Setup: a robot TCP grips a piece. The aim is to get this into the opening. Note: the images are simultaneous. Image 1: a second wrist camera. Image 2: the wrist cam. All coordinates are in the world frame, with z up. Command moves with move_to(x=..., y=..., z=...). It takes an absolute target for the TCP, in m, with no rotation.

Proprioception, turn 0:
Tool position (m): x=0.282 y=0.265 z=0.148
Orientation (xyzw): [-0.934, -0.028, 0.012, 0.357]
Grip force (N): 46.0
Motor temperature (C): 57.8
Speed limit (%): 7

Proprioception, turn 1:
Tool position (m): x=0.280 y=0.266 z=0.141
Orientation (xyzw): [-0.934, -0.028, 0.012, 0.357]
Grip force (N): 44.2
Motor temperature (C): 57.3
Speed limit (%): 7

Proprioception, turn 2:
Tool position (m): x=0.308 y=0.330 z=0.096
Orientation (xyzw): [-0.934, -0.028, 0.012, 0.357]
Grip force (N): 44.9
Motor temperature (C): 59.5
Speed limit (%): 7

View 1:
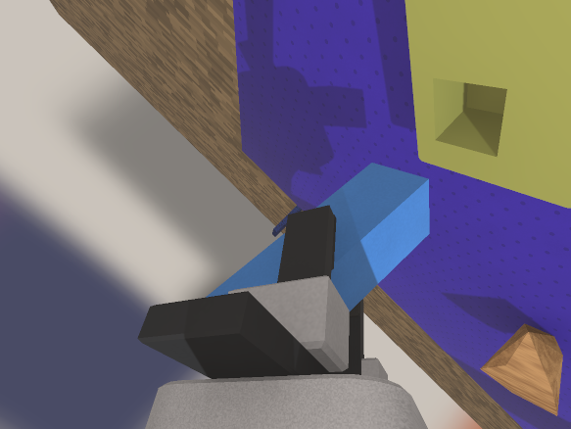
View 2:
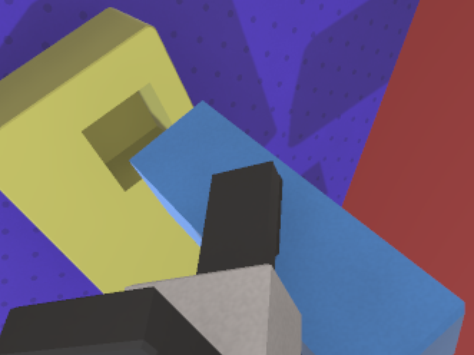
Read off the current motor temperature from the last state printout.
59.5 C

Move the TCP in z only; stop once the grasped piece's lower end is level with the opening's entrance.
move_to(x=0.308, y=0.330, z=0.062)

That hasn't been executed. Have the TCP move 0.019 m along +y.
move_to(x=0.308, y=0.349, z=0.096)
